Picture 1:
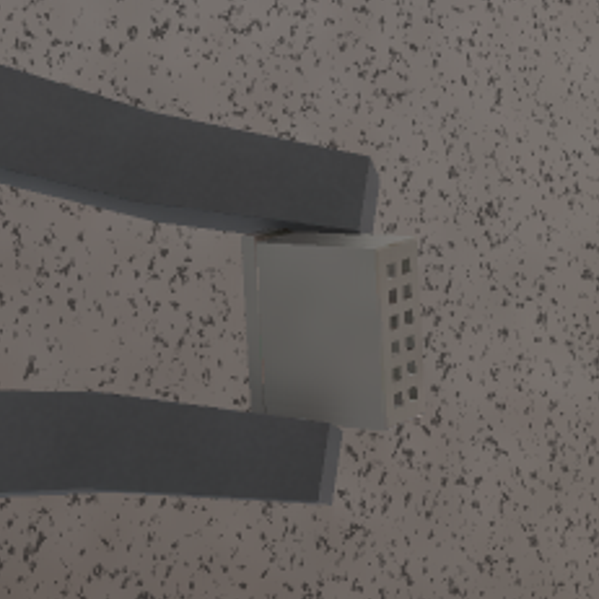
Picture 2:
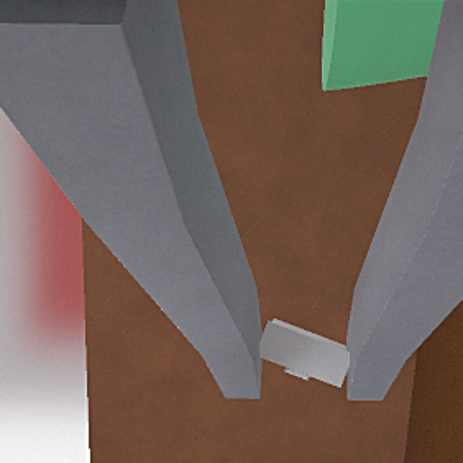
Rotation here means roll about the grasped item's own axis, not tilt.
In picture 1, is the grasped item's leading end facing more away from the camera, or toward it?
Toward

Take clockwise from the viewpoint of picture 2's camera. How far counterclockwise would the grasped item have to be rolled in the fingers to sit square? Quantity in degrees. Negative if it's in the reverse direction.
20.0

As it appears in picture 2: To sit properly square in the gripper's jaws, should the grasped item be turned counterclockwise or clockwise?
Counterclockwise

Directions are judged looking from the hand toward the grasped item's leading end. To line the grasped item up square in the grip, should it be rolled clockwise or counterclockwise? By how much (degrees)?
Counterclockwise, 20.0 degrees

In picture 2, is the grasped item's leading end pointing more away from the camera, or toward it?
Away
